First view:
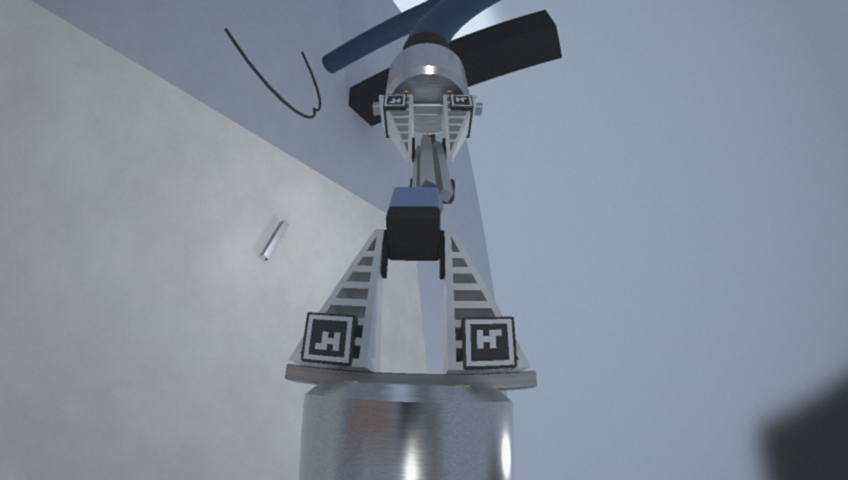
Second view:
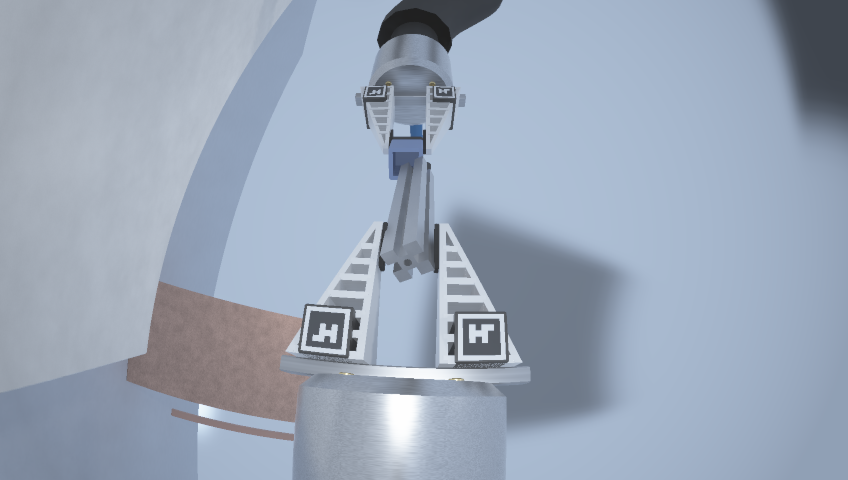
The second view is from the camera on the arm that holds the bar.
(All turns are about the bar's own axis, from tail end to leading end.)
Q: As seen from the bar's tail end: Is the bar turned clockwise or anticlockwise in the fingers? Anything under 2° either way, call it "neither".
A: Anticlockwise
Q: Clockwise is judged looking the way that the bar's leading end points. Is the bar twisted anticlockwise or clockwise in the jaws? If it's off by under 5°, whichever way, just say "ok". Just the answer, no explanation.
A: Anticlockwise
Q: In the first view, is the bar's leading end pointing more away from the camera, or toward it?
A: Toward
